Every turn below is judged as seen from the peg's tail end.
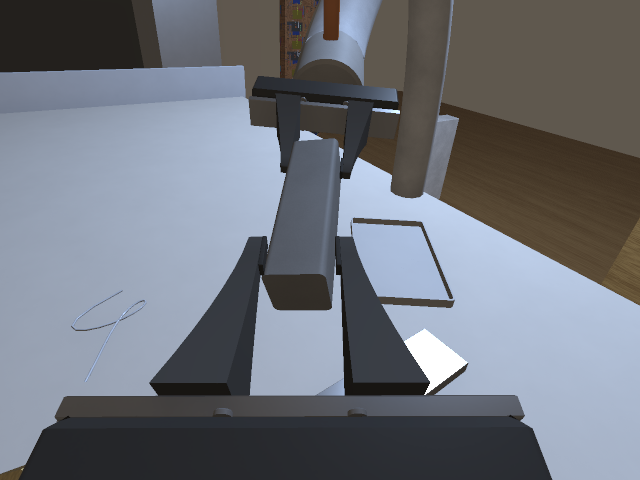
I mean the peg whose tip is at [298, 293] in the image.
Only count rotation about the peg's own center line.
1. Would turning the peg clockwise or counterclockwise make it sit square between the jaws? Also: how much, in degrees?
11° counterclockwise

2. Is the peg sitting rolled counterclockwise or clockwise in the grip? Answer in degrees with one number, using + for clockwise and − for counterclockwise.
+11

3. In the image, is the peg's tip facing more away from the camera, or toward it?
Toward
